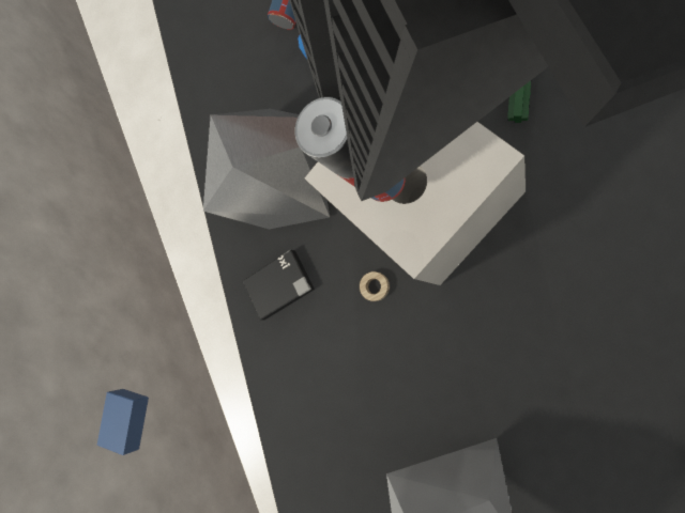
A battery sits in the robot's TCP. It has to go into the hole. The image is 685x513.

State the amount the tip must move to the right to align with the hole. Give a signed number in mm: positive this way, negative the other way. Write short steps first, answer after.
Tip at (384, 180), hole at (405, 182)
Gap along the axis ≈ 14.6 mm
Pushed straight in, it lands at (393, 188)
Its miss has a component of 12.5 px to the left
Scale that way ≈ 2.2 px/mm
Offset = 12.5 / 2.2 = 5.7 mm
Answer: 5.7
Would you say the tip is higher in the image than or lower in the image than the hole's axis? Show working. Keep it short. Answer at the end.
Tip at (384, 180), hole at (405, 182)
Gap along the axis ≈ 14.6 mm
Pushed straight in, it lands at (393, 188)
Its miss has a component of 4.7 px toward the bottom of the picture
Scale that way ≈ 2.2 px/mm
Offset = 4.7 / 2.2 = 2.1 mm
Answer: lower
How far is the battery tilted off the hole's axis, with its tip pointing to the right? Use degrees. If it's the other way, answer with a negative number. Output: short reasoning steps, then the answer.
Tip at (384, 180)
50 mm back along its center line: (340, 142)
If it were straight, that would be at (340, 142)
The difference has a component of 0.0 px to the left
At about 2.91 px/mm, that's 0.0 / 2.91 = 0.0 mm
Its back end leans asin(0.0 / 50) = 0° that way
Answer: 0
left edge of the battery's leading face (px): (363, 182)
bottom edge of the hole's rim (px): (406, 203)
